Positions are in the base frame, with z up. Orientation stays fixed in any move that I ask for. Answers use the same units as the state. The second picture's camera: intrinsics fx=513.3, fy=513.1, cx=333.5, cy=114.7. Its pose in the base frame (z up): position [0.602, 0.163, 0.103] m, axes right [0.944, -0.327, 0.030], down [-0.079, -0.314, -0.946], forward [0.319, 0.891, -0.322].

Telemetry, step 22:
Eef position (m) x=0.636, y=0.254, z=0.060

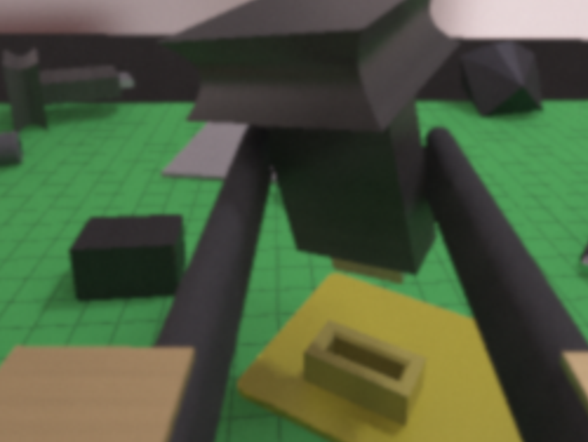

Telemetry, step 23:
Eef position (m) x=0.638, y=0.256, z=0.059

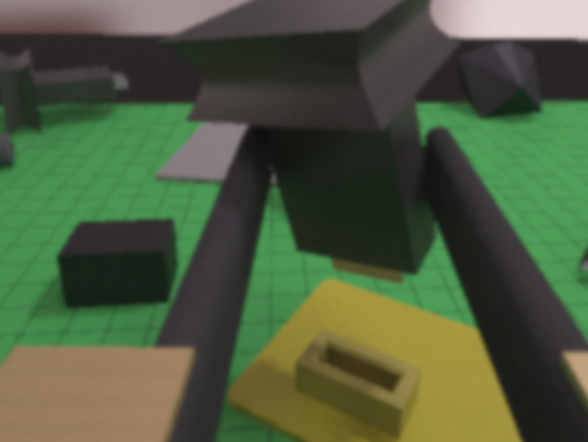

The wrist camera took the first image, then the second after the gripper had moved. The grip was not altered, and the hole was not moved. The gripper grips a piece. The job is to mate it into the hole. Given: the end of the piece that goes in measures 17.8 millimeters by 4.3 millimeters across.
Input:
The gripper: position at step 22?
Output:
x=0.636, y=0.254, z=0.060

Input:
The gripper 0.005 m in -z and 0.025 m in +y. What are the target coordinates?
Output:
x=0.638, y=0.281, z=0.054
